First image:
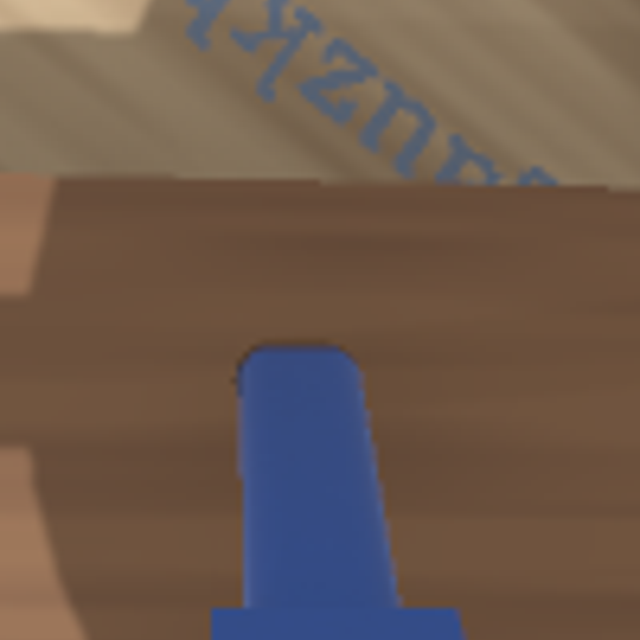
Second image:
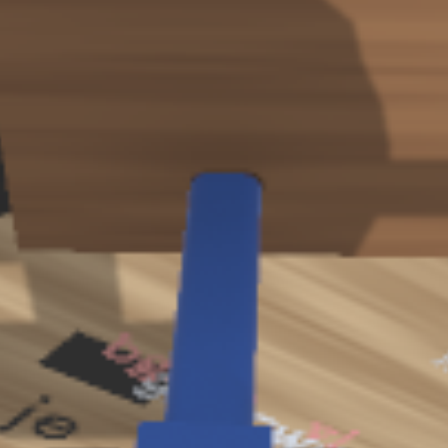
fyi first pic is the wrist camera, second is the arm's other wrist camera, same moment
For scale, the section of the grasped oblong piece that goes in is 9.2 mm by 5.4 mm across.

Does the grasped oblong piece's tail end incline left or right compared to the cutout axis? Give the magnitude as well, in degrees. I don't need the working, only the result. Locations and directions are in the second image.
2 degrees left
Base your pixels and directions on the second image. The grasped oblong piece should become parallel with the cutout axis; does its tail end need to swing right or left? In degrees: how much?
2 degrees right
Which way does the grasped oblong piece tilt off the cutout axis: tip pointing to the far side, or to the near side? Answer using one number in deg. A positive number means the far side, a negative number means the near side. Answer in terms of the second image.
17
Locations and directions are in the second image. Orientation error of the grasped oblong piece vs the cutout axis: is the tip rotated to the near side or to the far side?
far side
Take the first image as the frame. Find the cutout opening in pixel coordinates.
(298, 381)
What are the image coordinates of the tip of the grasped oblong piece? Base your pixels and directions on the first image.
(300, 382)
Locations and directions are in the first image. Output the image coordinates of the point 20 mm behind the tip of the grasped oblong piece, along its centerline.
(310, 486)
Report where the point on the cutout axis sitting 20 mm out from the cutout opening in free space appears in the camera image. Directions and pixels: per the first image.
(297, 399)
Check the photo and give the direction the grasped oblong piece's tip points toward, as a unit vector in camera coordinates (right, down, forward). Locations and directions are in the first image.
[-0.10, -0.52, 0.85]
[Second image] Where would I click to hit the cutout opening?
(227, 184)
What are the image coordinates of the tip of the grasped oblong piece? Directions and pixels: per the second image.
(225, 190)
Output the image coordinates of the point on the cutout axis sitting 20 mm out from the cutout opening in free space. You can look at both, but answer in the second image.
(225, 310)
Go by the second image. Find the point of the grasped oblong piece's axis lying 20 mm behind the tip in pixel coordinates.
(218, 283)
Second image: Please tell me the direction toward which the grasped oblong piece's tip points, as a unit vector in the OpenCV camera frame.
[0.05, -0.55, 0.83]
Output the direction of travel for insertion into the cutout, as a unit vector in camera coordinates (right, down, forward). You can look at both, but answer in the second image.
[0.02, -0.77, 0.64]
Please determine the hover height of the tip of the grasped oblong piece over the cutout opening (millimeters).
1
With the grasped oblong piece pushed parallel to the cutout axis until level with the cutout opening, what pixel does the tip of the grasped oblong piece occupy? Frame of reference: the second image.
(225, 184)
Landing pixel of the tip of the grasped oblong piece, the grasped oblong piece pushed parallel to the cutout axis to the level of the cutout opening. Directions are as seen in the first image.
(300, 381)
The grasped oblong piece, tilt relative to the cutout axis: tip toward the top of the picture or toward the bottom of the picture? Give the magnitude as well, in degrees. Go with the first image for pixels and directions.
17 degrees up
